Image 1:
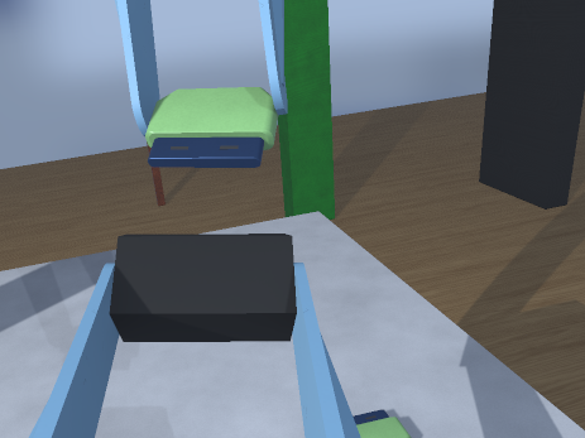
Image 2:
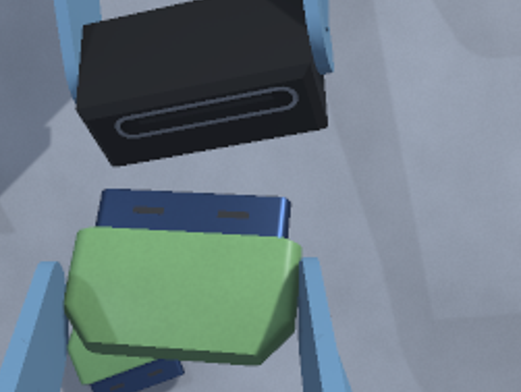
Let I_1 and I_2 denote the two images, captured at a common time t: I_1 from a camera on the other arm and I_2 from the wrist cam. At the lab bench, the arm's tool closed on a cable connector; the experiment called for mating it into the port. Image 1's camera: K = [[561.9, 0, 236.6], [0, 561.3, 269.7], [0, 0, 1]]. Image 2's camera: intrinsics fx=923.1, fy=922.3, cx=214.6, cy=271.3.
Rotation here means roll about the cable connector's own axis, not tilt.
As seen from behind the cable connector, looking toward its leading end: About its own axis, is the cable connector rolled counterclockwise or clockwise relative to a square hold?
counterclockwise
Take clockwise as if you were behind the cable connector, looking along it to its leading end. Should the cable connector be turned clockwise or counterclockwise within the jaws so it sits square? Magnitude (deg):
6° clockwise
